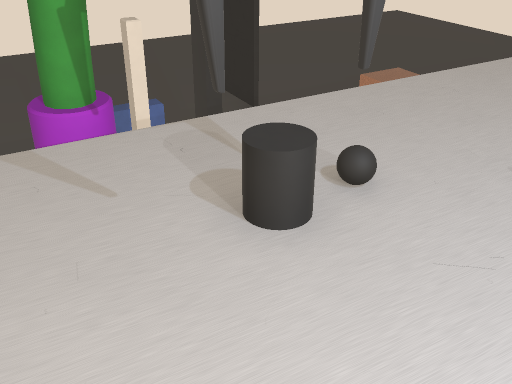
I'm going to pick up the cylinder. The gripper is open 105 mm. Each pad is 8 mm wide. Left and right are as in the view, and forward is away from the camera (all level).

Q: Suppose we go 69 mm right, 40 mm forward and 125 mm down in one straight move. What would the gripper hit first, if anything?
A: The cylinder
